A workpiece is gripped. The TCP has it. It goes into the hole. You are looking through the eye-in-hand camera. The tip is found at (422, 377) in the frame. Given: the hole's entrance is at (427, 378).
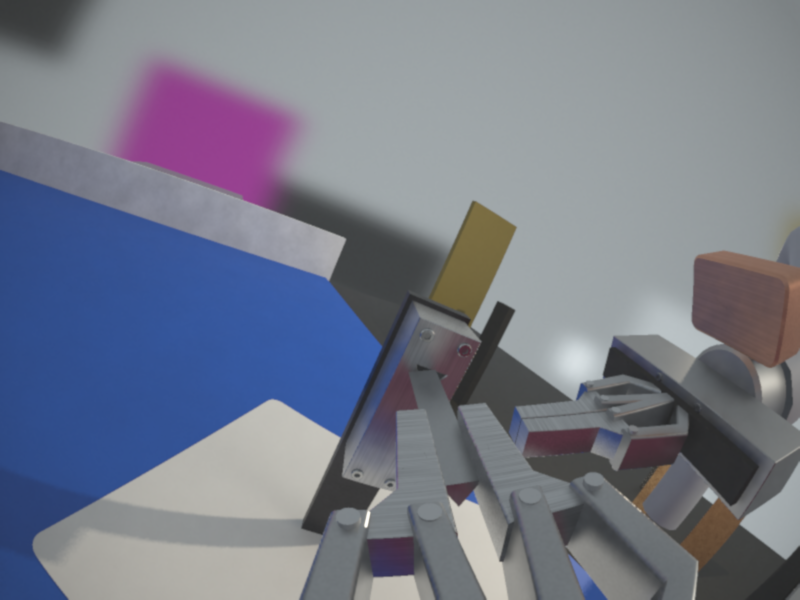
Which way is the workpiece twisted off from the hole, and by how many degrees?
Counterclockwise, 26°
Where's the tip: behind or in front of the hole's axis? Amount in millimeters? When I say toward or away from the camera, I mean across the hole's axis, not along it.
In front, 2 mm
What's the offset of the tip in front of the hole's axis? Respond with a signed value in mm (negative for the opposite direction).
2
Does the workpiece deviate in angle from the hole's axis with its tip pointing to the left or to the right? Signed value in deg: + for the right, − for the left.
-1
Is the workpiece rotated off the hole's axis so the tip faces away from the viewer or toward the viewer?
Toward
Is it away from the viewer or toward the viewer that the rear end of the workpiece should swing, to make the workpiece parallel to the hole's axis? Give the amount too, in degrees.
Toward, 3 degrees
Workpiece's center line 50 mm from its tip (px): (449, 459)
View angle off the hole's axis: 27 degrees
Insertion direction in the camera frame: [-0.06, -0.20, 0.98]
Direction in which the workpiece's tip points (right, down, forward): [-0.09, -0.24, 0.97]
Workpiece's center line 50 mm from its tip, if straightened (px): (444, 454)
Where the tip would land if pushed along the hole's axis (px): (421, 375)
